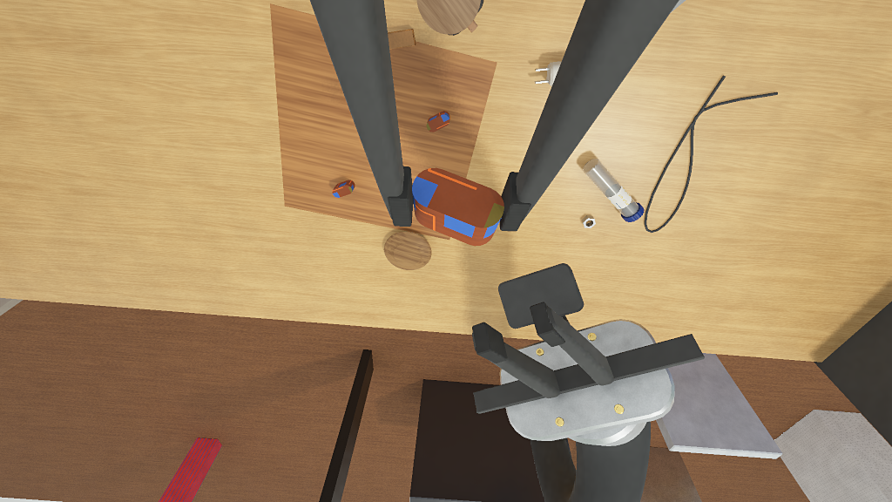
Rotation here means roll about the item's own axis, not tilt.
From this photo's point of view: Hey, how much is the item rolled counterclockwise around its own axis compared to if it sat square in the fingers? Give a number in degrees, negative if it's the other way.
-21
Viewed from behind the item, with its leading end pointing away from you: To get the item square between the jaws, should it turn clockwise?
no
